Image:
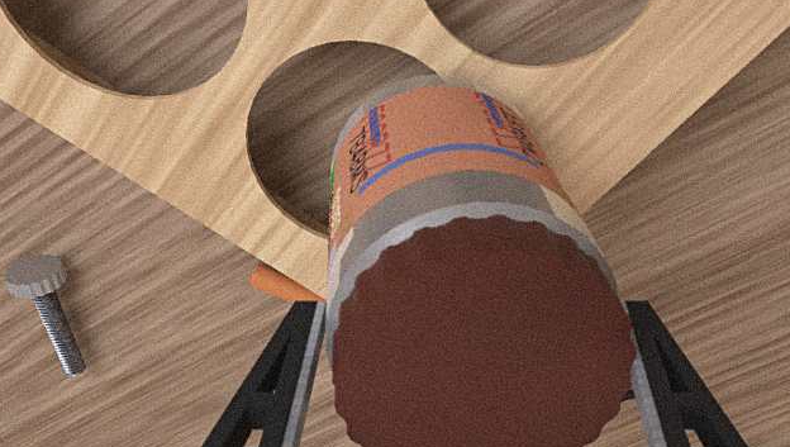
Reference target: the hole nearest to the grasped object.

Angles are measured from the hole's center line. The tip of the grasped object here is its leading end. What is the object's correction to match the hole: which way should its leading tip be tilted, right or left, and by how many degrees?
Right, 6.6 degrees
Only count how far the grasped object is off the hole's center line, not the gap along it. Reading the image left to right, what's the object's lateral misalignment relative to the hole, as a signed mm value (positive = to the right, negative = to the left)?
+22.0 mm
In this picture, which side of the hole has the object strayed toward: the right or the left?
It has strayed toward the right.
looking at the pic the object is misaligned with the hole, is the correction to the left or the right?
to the left
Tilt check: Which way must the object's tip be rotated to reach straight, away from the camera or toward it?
The tip must be rotated 5.4° toward the camera.
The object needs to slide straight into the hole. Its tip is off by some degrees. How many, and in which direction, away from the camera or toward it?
5.4 degrees, away from the camera.
